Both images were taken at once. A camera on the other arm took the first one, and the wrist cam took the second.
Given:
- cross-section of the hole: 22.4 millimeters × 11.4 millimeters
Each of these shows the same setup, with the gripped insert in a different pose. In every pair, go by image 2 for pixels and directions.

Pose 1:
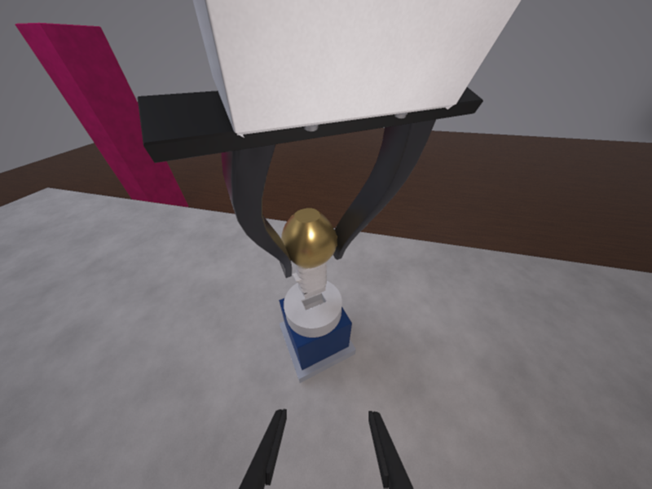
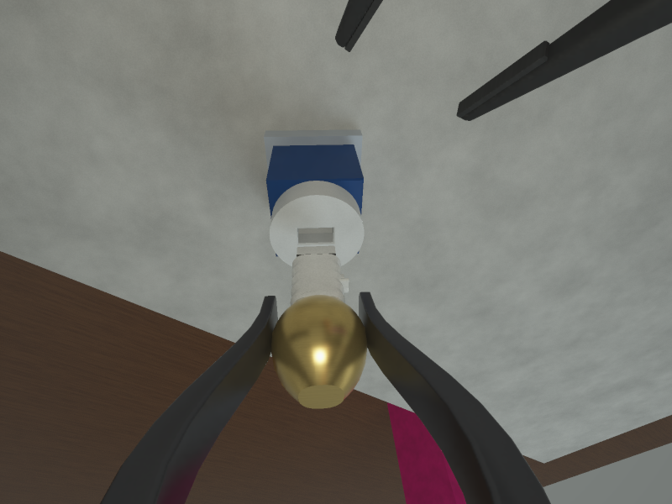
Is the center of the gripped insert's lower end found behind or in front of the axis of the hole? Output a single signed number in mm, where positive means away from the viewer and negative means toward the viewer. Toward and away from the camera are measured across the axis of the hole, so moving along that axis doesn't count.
0.2
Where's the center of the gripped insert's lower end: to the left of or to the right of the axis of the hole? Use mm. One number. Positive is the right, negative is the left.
0.0
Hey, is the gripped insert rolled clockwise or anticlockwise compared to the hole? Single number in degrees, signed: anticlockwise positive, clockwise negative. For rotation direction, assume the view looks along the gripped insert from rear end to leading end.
0.0
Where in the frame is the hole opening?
[315, 236]
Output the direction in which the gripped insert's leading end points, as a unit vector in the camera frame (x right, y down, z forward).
[-0.07, -0.62, 0.78]

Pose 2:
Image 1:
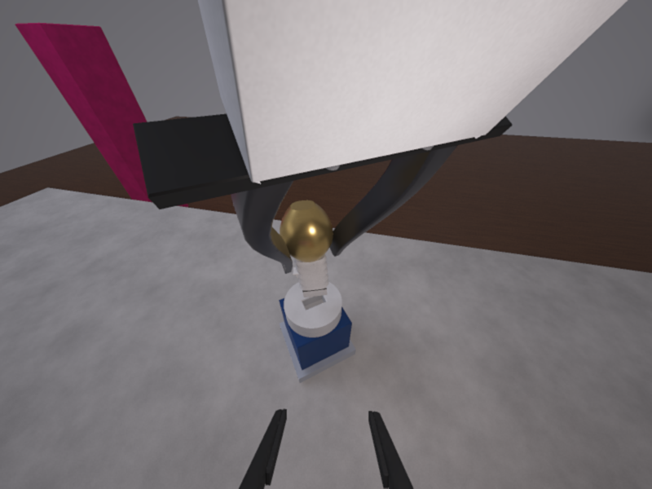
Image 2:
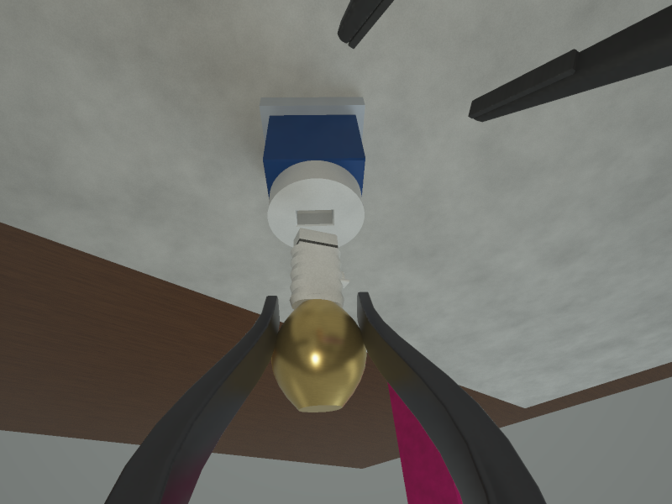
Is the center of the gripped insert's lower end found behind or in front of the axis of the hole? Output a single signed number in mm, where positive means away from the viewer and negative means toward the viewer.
-5.2
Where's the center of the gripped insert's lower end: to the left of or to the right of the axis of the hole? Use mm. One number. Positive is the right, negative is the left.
0.0
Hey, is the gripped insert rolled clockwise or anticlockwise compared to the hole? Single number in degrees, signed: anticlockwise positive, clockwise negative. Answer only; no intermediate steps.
-20.8
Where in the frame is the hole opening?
[314, 218]
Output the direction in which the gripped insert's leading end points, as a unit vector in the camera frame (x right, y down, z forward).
[-0.06, -0.84, 0.54]

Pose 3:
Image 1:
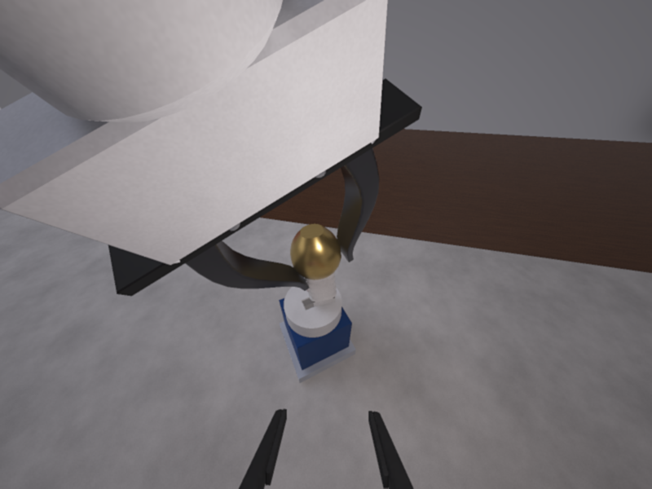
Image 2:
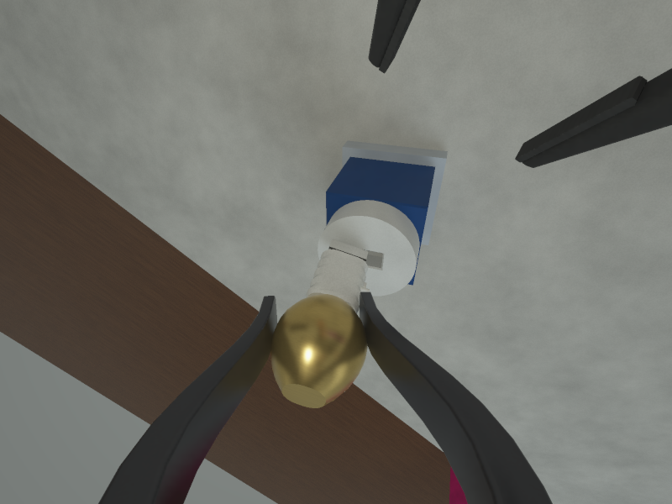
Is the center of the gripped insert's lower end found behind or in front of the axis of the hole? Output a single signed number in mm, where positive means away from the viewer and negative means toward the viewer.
-2.2
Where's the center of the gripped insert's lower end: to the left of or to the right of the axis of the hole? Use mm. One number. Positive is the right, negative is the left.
-10.0
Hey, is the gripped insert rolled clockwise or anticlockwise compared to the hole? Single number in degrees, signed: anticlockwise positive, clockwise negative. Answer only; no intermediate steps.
-15.5
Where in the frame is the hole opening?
[363, 258]
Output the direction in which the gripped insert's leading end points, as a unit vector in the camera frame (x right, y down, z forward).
[0.22, -0.65, 0.73]
